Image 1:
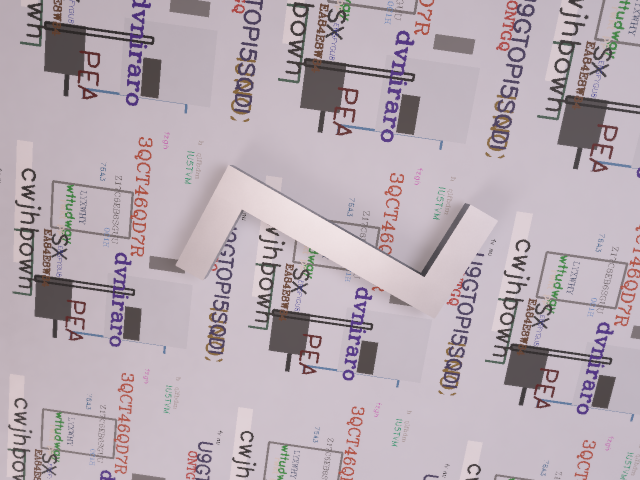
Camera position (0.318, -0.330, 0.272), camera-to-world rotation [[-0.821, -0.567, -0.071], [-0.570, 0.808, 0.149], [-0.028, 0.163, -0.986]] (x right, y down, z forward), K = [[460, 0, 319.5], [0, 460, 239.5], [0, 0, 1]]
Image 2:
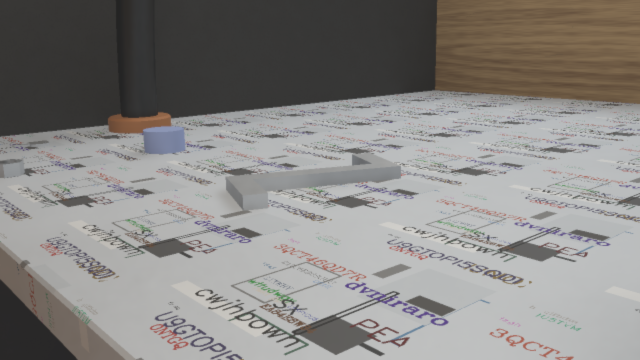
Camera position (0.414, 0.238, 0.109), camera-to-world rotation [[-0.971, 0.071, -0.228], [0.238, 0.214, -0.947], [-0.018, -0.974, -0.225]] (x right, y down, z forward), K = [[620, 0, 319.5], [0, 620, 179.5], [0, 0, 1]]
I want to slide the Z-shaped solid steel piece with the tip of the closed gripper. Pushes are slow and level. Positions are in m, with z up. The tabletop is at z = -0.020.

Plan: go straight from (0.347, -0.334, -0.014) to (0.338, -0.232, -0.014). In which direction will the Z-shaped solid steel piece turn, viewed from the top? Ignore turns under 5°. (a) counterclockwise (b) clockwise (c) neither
a
